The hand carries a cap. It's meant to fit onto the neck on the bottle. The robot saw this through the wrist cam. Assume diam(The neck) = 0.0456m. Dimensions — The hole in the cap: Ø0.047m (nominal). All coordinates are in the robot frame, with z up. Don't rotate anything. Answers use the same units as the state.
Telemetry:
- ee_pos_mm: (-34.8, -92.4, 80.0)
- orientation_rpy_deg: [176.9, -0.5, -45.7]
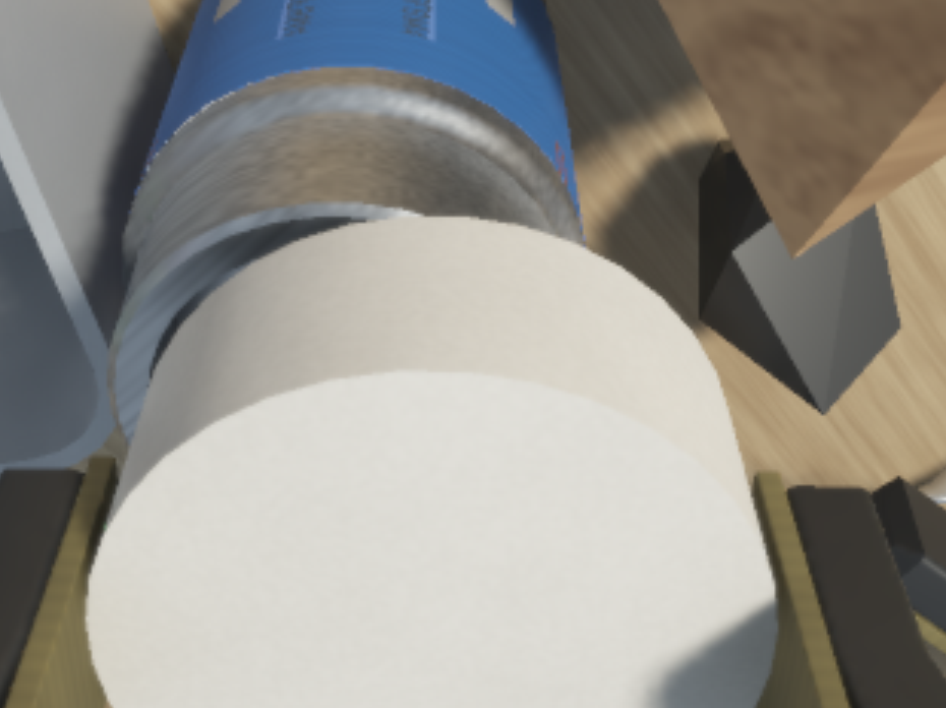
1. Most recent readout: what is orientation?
[176.9, -0.5, -45.7]

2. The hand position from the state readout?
(-34.8, -92.4, 80.0)

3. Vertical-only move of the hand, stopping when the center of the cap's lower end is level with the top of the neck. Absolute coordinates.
(-34.8, -92.4, 65.0)

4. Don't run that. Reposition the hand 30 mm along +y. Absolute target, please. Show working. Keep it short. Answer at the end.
Now at (-34.8, -92.4, 80.0)
Move by (0.0, 30.0, 0.0)
x: -34.8 + 0.0 = -34.8
y: -92.4 + 30.0 = -62.4
z: 80.0 + 0.0 = 80.0
=> (-34.8, -62.4, 80.0)
